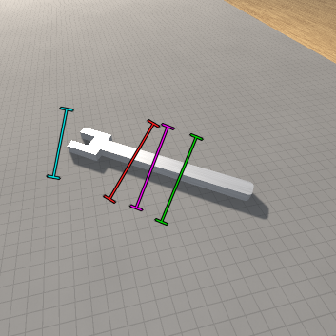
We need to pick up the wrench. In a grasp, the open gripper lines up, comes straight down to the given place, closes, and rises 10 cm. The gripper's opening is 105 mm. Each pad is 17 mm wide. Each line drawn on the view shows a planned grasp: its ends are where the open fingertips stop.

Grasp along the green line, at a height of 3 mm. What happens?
It's held firmly, and lifts cleanly.
